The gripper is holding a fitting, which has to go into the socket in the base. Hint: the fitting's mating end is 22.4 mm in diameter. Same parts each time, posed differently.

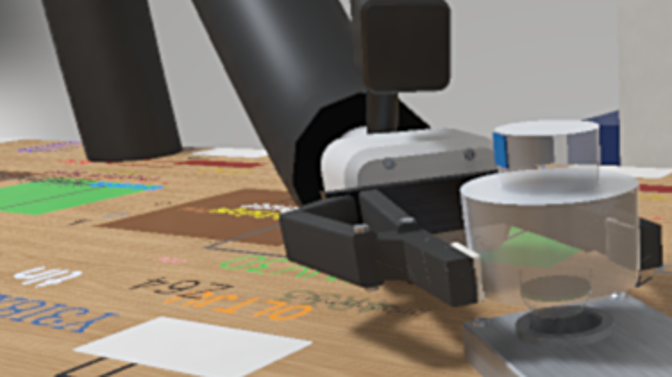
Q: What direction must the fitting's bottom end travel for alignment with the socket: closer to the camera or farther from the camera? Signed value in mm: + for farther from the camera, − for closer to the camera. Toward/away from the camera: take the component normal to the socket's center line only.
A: 0.9

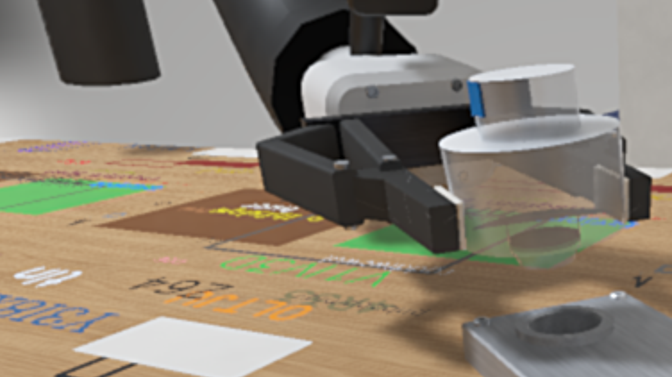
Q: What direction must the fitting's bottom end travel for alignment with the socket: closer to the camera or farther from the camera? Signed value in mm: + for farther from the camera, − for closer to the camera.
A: -1.9

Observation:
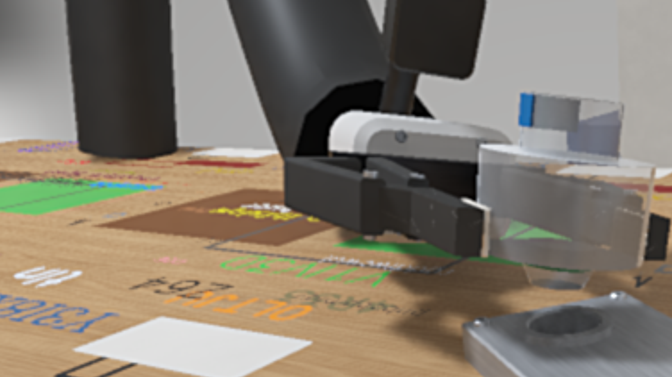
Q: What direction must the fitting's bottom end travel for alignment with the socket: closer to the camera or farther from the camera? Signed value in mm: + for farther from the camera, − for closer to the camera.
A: 0.6

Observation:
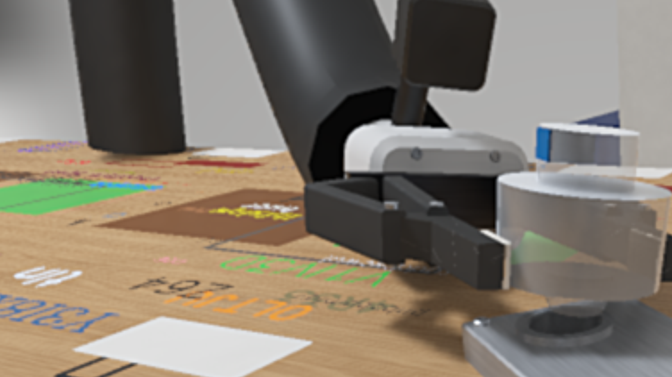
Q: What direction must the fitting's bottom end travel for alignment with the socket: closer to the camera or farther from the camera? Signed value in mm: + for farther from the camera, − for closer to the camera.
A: -1.9

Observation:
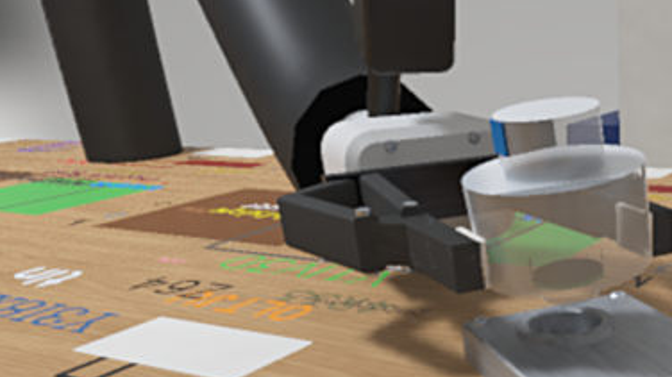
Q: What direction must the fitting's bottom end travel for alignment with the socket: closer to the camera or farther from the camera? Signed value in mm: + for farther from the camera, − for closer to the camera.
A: 6.4

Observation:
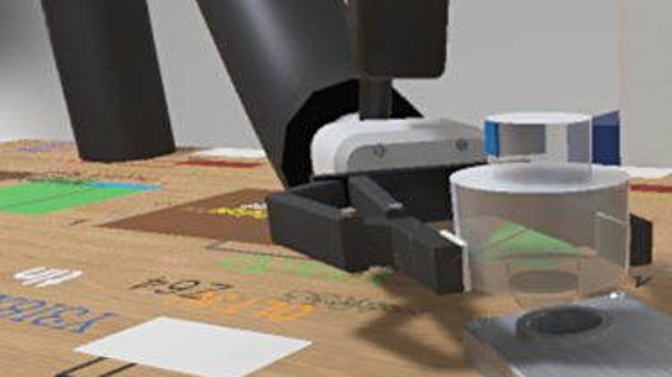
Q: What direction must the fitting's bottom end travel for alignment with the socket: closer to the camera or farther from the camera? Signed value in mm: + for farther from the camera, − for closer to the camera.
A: 2.7

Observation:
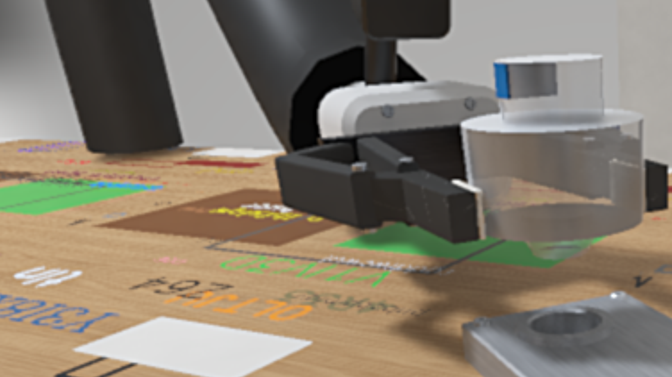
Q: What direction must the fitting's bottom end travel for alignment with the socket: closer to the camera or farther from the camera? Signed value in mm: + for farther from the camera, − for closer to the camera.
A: 0.0

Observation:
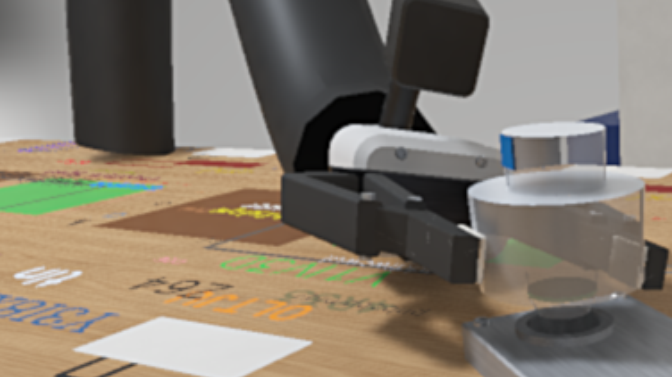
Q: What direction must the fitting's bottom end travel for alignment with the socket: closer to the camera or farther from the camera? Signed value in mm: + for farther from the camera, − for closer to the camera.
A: -0.1
